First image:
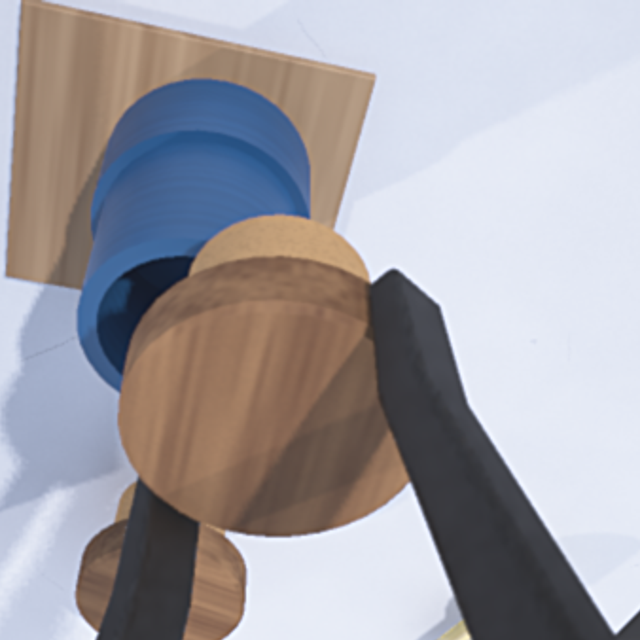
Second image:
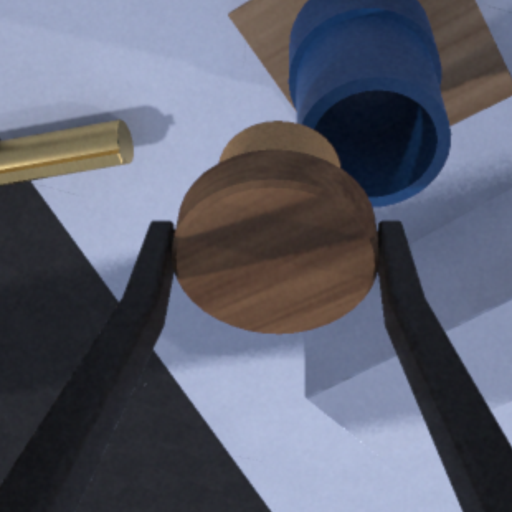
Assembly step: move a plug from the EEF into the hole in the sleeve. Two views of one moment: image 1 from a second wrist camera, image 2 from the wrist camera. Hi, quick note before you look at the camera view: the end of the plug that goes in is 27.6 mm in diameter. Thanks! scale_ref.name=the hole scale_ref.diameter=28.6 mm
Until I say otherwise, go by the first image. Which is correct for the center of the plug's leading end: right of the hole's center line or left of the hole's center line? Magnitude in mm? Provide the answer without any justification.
Right, 13 mm
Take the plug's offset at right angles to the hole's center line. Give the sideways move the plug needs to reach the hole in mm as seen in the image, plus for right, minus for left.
-13 mm
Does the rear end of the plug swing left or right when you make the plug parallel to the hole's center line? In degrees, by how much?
0°
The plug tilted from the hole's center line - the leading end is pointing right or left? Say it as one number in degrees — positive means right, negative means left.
0
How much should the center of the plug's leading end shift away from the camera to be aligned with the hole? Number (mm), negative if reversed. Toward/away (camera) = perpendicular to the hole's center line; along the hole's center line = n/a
+16
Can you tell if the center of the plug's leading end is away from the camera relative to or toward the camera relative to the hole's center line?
Toward
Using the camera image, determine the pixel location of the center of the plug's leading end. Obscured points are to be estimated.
[279, 295]
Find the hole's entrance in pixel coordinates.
[187, 332]
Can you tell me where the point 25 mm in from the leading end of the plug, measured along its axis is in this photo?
[276, 410]
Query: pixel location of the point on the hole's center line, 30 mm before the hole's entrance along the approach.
[169, 464]
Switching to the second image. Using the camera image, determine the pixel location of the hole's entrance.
[373, 146]
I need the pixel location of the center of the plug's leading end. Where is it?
[279, 173]
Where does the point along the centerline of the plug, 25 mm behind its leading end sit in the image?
[276, 250]
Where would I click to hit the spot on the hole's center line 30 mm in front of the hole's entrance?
[384, 232]
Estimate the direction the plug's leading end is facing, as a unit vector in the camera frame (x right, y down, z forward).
[0.01, -0.67, 0.74]
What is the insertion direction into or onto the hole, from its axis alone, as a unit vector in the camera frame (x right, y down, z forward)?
[0.00, -0.67, 0.74]
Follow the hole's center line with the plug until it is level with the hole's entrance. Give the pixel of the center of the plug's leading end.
[280, 145]
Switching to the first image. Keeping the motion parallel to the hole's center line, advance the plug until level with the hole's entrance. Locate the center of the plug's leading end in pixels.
[281, 253]
